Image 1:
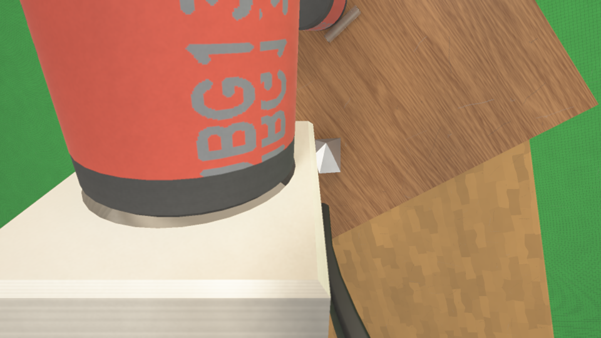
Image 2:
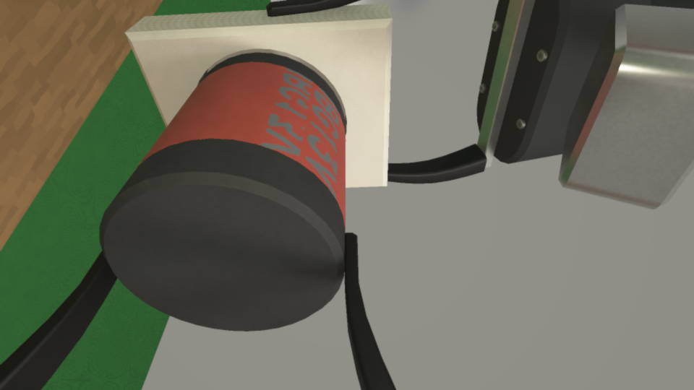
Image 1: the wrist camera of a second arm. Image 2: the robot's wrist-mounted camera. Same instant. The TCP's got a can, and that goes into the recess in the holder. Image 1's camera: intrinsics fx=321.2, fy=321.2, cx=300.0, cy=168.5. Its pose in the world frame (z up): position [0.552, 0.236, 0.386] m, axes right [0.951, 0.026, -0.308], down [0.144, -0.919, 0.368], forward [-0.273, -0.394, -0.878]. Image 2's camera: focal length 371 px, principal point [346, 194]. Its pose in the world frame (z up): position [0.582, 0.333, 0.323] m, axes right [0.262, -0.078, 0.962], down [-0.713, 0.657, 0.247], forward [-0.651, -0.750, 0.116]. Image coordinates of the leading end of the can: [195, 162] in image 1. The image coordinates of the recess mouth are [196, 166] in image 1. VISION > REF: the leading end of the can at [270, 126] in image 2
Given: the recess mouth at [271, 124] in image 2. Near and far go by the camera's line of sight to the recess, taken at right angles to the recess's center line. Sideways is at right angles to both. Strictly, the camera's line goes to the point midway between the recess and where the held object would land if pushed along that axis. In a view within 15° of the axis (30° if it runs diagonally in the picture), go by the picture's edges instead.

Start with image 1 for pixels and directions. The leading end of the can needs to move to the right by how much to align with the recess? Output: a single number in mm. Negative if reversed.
0.1

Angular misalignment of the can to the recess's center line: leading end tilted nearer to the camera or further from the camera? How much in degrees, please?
further, 1°

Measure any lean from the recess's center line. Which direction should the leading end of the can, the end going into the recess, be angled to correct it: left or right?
right

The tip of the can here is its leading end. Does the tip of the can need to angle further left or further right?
Further right
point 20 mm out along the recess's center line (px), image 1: [186, 107]
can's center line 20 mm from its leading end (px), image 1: [188, 103]
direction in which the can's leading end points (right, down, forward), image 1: [-0.04, 0.88, 0.47]
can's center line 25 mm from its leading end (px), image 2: [260, 159]
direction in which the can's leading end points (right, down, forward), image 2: [0.00, -0.64, 0.77]
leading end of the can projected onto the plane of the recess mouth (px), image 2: [271, 124]
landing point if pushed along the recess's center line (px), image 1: [196, 166]

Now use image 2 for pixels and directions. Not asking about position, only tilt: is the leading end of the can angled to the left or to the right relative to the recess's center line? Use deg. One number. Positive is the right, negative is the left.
1

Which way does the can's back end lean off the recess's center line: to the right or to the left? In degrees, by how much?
left, 1°
